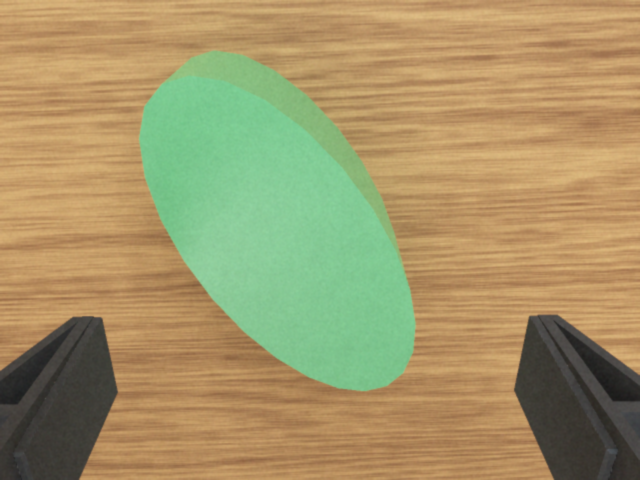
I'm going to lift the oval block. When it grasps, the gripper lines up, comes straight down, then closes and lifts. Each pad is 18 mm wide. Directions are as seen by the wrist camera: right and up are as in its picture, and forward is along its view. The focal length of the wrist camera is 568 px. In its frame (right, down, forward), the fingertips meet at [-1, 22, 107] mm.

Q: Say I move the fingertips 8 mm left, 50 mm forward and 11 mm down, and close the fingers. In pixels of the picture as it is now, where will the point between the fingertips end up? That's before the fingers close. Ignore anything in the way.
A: [287, 358]

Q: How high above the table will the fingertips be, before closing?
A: 15 mm

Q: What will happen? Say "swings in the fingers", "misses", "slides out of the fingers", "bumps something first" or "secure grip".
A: slides out of the fingers
